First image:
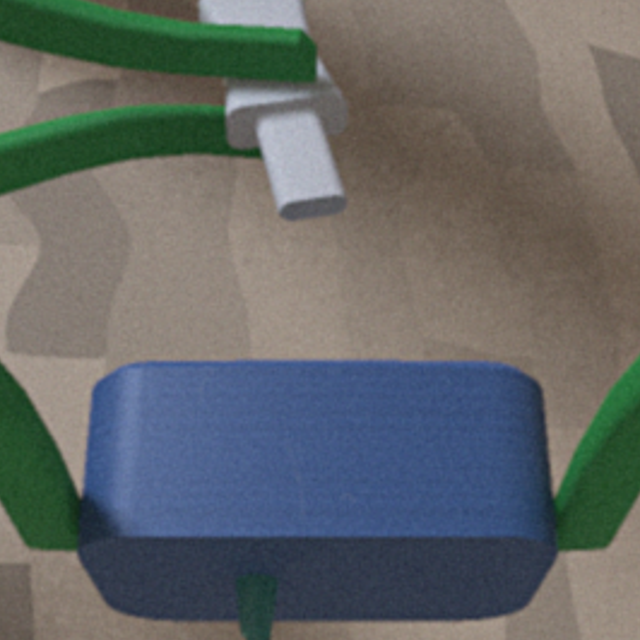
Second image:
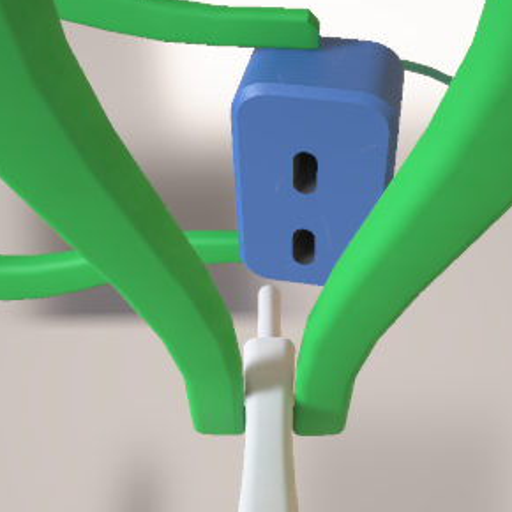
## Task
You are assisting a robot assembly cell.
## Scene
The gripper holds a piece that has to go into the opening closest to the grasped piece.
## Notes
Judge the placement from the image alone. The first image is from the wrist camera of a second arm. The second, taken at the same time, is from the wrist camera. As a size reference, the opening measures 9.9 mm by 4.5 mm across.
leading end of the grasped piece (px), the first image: [313, 208]
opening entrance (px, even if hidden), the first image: [260, 413]
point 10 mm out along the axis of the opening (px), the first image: [262, 337]
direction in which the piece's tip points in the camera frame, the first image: [0.20, 0.83, -0.53]
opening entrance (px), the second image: [305, 173]
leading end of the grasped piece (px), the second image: [269, 306]
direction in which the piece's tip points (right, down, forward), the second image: [0.02, -0.69, 0.73]
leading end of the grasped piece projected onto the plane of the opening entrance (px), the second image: [297, 197]
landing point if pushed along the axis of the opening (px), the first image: [313, 407]

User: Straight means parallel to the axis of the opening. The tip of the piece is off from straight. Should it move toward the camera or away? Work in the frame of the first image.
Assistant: away

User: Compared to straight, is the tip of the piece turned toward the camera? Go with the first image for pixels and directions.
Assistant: Yes

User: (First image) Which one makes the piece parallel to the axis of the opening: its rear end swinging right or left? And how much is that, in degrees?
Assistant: 11° right

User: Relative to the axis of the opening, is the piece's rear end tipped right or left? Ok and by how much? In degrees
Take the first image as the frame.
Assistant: 11° left

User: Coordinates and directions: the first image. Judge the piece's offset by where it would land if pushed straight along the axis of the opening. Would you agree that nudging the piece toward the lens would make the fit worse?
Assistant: Yes

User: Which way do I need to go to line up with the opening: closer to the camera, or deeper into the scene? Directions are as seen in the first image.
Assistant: Deeper into the scene.

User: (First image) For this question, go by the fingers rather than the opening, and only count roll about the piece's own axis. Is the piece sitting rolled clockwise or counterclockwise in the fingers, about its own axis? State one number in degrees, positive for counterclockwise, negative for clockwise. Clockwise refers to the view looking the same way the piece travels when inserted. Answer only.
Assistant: 0

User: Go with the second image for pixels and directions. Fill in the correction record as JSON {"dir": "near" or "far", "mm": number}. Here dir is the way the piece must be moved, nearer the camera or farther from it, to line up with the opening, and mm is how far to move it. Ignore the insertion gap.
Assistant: {"dir": "near", "mm": 6.2}

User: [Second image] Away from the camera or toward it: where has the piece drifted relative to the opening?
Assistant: Away from it
